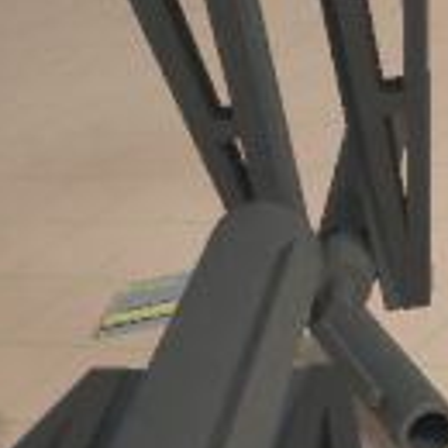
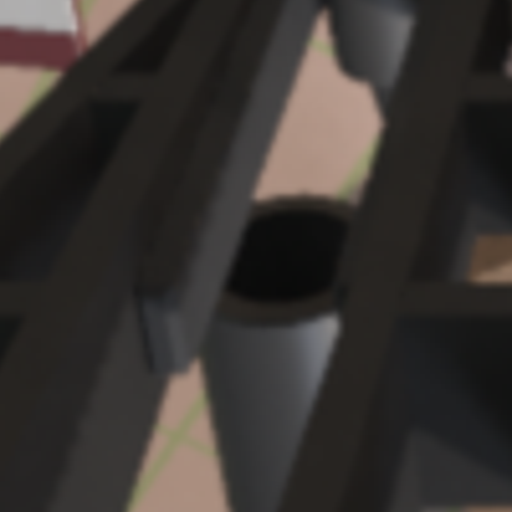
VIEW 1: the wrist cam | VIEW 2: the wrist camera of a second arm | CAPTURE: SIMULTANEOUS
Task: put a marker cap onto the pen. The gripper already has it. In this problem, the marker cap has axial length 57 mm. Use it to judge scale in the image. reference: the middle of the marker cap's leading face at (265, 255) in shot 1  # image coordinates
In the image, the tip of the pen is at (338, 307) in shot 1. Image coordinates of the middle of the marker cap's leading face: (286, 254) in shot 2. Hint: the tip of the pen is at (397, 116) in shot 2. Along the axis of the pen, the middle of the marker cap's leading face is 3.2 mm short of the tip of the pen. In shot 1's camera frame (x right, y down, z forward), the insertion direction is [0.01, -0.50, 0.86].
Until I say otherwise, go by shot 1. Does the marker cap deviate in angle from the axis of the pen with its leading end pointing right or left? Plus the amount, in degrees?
right, 1°
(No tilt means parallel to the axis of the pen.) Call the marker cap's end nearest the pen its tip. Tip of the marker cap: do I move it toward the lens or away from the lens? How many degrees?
Toward the lens, 3°
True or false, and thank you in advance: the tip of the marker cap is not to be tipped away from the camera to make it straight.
True
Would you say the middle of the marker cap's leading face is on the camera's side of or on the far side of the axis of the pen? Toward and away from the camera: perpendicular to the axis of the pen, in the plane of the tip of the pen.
camera's side
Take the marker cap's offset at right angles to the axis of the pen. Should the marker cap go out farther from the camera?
Yes
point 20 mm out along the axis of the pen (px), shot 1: (318, 400)
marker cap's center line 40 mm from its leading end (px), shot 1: (195, 440)
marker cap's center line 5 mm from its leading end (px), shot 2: (297, 320)
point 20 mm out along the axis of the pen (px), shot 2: (427, 355)
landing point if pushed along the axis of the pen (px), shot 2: (279, 212)
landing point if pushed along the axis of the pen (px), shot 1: (270, 242)
